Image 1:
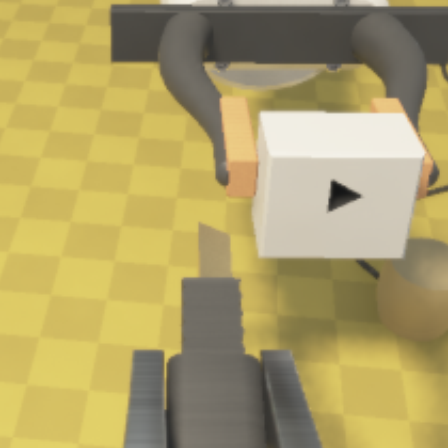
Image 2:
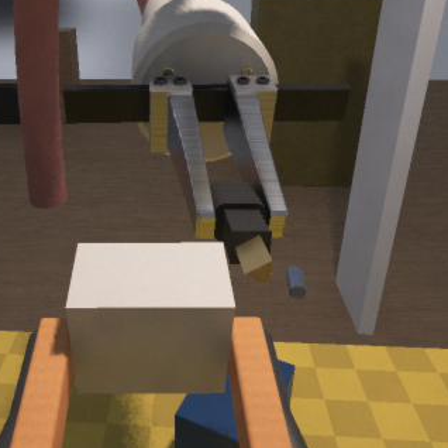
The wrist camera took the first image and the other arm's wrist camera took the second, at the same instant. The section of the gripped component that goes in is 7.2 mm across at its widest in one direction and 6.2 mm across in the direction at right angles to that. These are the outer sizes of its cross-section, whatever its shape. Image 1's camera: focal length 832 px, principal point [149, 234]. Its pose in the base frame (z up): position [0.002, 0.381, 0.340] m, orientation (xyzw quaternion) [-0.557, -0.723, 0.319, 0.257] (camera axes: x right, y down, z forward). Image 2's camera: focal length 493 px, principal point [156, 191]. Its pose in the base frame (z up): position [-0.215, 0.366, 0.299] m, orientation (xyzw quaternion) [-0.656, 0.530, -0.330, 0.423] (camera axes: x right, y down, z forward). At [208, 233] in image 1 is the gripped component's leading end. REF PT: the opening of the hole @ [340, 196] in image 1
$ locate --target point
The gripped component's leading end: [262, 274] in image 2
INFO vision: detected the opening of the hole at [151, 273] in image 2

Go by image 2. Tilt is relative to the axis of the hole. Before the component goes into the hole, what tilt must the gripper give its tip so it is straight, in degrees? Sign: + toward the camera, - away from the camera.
-15°

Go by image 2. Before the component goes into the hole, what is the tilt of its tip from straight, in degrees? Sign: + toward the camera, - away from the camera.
+15°

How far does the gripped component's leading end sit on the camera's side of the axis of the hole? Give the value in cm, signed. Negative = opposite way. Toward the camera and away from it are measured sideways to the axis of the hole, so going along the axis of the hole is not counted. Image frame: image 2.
-1.0

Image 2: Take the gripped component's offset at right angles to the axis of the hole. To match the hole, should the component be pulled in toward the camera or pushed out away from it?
Pulled in

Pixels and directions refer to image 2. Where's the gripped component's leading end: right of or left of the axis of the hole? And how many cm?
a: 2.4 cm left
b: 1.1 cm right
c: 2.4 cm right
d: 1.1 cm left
c
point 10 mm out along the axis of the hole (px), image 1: [350, 223]
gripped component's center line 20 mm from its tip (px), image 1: [210, 318]
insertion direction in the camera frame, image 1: [0.02, -0.55, 0.84]
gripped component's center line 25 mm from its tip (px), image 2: [243, 231]
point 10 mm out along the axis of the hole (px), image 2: [151, 244]
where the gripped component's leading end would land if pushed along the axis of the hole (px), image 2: [267, 291]
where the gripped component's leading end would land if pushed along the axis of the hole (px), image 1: [207, 218]
